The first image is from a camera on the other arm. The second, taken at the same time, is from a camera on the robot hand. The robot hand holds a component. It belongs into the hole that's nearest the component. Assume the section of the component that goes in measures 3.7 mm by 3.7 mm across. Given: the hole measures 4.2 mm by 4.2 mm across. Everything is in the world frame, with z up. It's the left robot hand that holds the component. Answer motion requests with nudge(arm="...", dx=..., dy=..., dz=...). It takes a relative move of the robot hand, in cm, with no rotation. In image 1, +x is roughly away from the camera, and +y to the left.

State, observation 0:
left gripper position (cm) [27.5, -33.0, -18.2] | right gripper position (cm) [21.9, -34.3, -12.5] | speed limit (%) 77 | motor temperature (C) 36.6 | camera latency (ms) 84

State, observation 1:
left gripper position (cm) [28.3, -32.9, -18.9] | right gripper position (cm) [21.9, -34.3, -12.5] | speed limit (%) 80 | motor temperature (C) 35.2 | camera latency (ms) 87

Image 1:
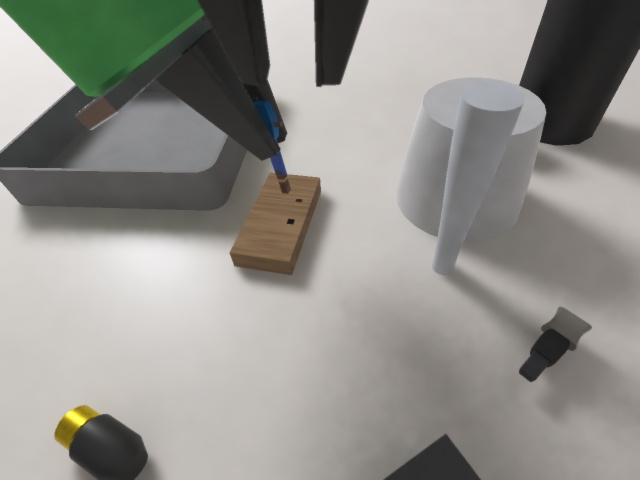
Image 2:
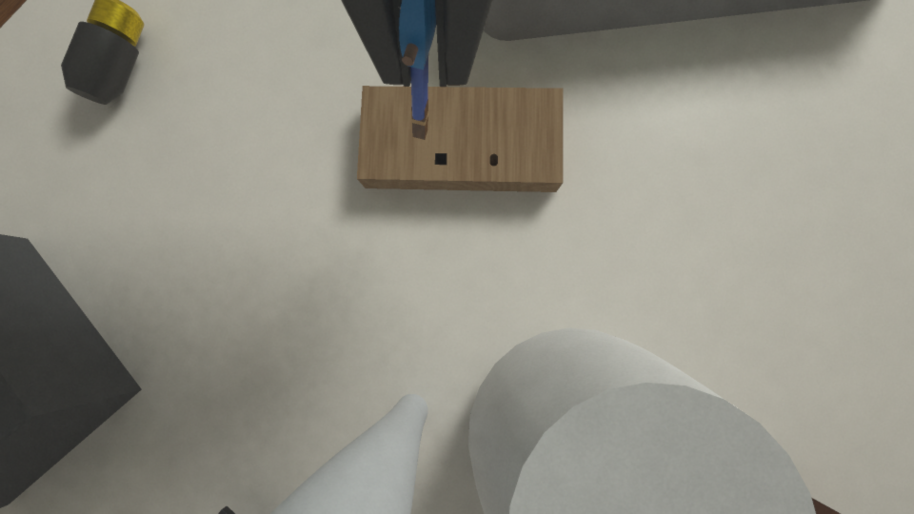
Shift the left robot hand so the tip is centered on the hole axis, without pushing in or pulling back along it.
nudge(arm="left", dx=0.5, dy=0.1, dz=0.0)
